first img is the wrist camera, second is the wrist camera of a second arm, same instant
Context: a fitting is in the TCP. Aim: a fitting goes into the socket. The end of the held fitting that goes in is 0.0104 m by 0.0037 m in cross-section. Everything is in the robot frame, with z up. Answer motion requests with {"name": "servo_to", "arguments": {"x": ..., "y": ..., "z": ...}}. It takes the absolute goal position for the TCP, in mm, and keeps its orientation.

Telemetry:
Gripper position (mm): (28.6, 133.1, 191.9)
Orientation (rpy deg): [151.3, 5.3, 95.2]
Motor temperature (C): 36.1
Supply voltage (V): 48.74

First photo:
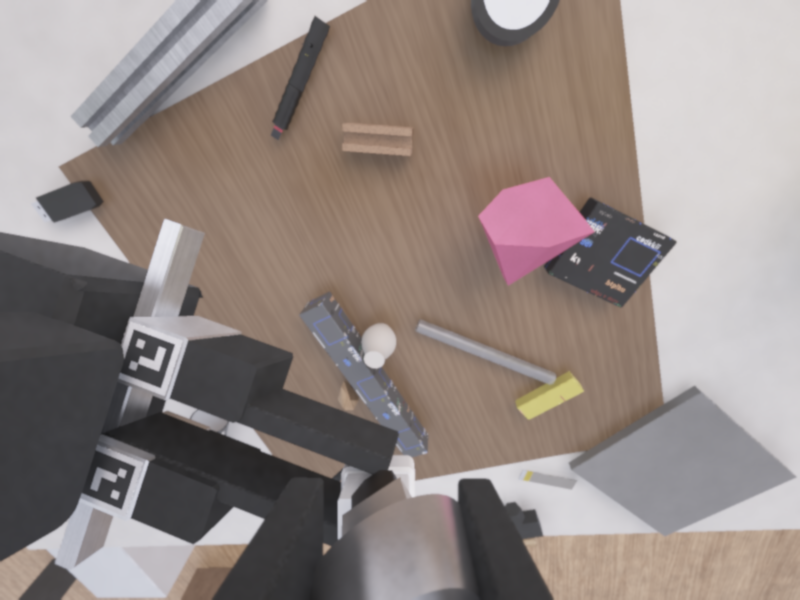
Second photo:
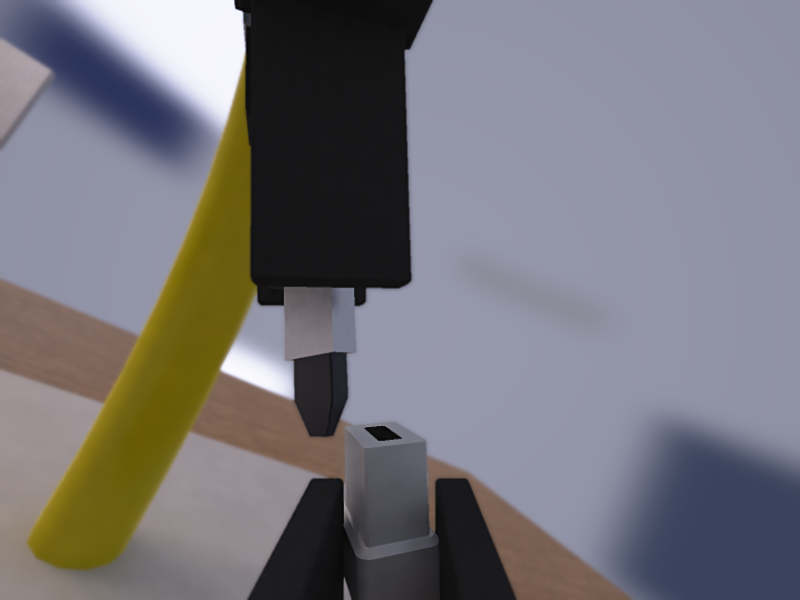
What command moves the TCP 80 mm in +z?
{"name": "servo_to", "arguments": {"x": 28.6, "y": 133.1, "z": 271.9}}
